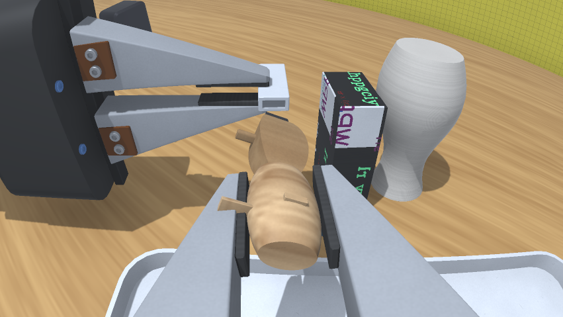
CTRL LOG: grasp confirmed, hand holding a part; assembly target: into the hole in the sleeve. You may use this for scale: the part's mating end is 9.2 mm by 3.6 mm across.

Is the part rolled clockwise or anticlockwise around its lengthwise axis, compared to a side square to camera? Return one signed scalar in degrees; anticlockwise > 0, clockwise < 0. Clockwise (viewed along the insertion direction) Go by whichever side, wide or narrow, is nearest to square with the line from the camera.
-27
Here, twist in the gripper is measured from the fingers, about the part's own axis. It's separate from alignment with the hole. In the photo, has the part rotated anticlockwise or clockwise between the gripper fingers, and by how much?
It has rotated 27° clockwise between the fingers.
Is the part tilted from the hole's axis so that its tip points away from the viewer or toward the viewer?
Away
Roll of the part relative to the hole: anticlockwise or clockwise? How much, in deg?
Clockwise, 22°
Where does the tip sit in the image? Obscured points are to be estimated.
[275, 119]
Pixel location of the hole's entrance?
[273, 104]
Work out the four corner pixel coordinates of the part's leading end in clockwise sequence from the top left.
[266, 111], [287, 118], [283, 126], [263, 119]
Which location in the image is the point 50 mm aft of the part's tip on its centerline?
[283, 207]
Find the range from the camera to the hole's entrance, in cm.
14.3 cm
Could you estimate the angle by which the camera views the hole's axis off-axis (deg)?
33°
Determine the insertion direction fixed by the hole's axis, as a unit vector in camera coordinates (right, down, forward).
[-0.07, -0.68, 0.73]
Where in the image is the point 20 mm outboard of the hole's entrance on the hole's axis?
[276, 133]
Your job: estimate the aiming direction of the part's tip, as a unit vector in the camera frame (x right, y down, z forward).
[-0.07, -0.59, 0.81]
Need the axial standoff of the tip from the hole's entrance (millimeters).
10.7 mm
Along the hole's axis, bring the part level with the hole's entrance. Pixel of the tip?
[274, 104]
